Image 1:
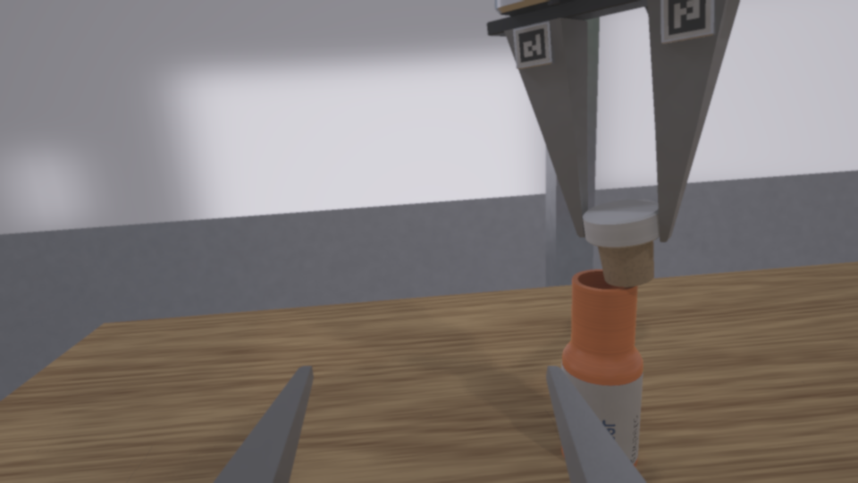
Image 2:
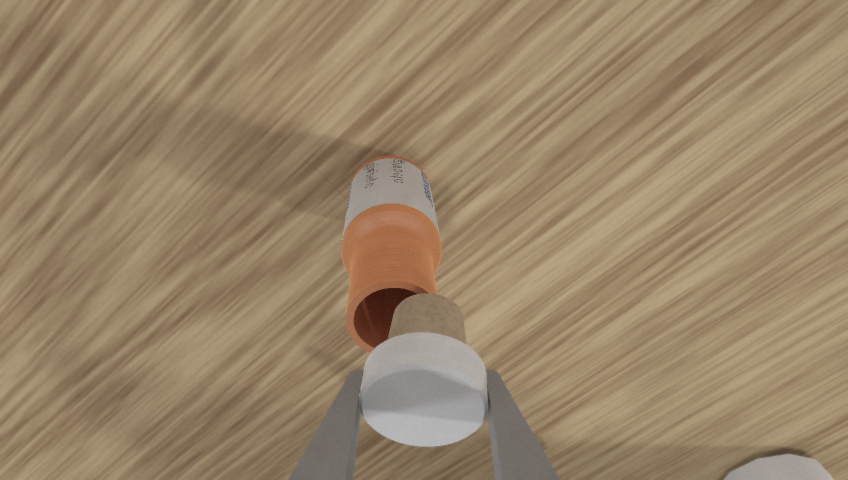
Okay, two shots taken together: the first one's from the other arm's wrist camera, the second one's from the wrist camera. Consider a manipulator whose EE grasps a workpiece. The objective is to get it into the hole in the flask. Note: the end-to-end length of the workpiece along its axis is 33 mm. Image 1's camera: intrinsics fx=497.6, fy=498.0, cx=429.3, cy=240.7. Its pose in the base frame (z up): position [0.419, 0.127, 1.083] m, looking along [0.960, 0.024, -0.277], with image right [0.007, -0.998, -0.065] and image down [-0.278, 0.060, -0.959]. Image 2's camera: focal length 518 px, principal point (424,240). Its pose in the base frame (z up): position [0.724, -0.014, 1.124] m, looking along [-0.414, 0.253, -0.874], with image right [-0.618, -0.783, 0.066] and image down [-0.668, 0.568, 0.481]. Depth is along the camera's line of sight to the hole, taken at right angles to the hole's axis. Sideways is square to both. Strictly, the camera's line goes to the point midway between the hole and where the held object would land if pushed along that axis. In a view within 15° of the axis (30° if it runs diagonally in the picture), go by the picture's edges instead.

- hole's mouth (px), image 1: (604,279)
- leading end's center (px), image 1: (629,276)
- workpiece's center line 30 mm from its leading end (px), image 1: (621,216)
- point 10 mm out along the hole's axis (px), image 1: (605,260)
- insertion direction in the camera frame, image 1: [0.06, 0.96, 0.28]
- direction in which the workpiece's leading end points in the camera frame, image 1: [0.22, 0.93, 0.29]
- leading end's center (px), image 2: (428,319)
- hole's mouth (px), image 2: (393,320)
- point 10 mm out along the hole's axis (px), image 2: (393,341)
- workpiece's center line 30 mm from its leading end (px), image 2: (423,400)
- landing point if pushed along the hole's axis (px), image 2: (427,314)
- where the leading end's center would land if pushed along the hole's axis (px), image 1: (628,282)
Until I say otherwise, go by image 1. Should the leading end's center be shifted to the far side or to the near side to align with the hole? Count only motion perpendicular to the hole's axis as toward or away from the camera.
far side
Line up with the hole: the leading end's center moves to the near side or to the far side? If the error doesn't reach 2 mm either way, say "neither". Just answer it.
neither
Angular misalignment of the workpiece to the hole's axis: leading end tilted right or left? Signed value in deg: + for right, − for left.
+8
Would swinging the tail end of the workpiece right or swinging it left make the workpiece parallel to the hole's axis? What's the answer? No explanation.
right
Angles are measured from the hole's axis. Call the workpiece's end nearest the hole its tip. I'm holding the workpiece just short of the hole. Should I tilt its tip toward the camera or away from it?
Toward the camera.
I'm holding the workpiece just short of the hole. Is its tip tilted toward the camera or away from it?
Away from the camera.
